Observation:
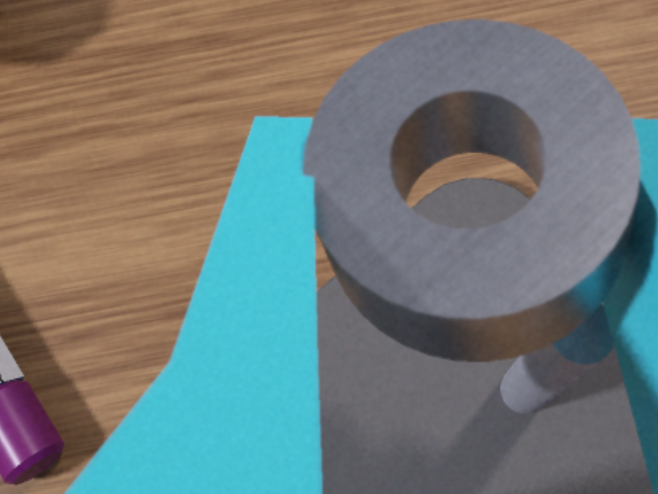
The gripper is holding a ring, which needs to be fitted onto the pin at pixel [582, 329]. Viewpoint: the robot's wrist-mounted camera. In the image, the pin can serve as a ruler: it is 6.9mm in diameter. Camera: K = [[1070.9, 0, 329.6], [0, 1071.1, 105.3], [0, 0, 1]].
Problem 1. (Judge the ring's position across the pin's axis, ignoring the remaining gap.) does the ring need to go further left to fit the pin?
no

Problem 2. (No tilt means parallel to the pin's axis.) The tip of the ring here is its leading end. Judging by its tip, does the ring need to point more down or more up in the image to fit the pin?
up

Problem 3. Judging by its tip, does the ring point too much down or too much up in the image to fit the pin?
down

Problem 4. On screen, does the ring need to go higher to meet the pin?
No

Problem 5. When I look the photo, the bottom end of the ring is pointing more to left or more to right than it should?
right
